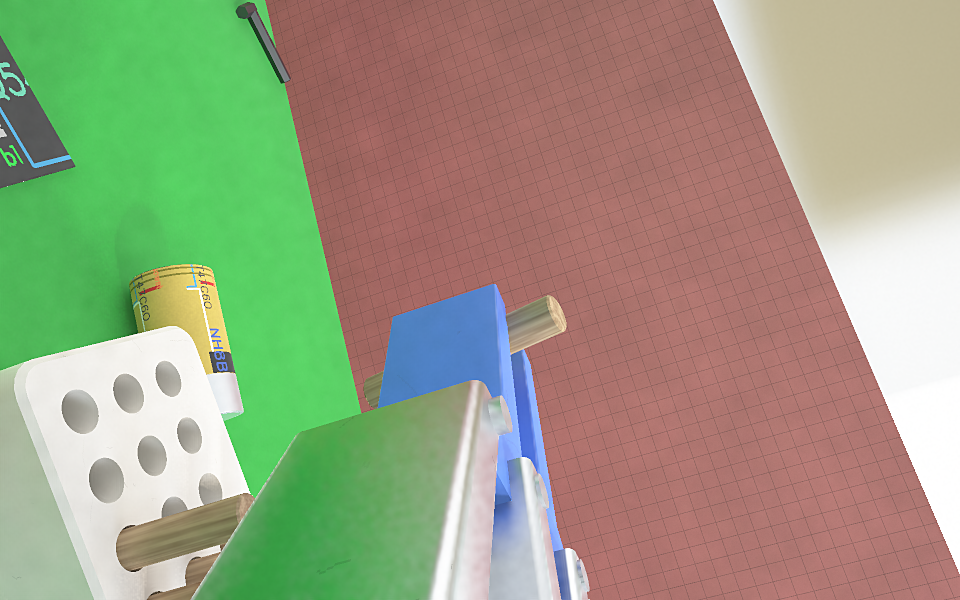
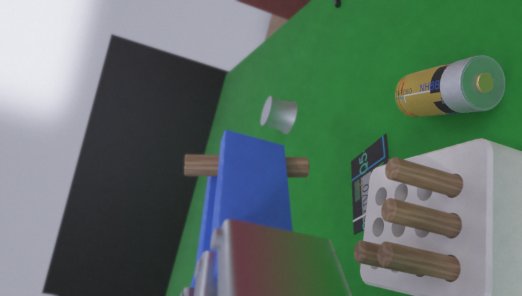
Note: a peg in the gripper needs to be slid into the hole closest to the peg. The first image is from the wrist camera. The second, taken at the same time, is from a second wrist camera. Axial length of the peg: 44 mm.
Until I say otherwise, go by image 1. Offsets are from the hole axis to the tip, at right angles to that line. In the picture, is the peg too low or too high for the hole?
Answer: It's too low in the picture.
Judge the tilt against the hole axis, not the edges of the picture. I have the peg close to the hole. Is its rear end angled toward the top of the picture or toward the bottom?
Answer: Top
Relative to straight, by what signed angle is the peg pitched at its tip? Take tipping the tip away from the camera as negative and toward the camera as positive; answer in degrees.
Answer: -13°
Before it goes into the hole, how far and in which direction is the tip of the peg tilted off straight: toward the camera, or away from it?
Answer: 13° away from the camera
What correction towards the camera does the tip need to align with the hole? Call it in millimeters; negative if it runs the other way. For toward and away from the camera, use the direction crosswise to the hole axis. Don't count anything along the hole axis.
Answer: -0.2
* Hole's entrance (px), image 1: (189,435)
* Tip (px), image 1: (373,394)
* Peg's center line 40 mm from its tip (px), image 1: (538,321)
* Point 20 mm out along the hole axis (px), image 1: (269,409)
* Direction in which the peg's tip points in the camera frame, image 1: [-0.84, 0.40, 0.36]
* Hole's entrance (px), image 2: (400,193)
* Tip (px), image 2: (306,167)
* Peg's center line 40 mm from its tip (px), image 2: (197,165)
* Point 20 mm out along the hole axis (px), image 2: (358,181)
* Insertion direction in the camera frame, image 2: [0.94, 0.26, 0.23]
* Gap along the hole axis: 44.0 mm
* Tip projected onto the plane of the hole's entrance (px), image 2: (406,194)
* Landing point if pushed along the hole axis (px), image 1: (193,451)
